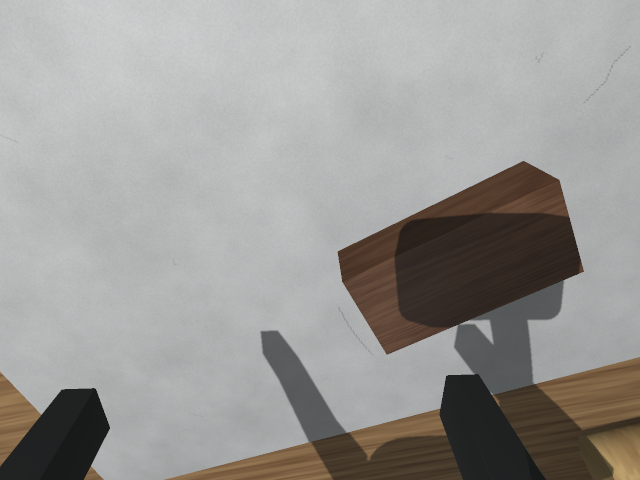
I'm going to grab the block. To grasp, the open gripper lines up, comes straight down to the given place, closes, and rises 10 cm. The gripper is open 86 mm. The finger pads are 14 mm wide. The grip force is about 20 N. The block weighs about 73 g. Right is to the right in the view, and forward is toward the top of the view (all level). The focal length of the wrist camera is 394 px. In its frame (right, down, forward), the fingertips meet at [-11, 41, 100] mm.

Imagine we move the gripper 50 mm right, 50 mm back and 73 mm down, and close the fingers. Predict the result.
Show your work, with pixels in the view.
Open fingertips: [306, 352] and [483, 346]
Their height above the table: 25 mm
Way in: clear.
The fingers overlap it by 3 mm from their tips.
They meet a corner or a slope.
That's too steep for friction to hold.
Answer: It slips out as the fingers close.

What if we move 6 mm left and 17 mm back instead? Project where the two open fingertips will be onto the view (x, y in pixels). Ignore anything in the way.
[96, 453] and [413, 440]

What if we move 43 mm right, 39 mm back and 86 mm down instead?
[290, 317] and [462, 312]

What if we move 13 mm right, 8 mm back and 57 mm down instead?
[209, 301] and [428, 294]

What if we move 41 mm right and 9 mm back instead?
[268, 428] and [586, 416]
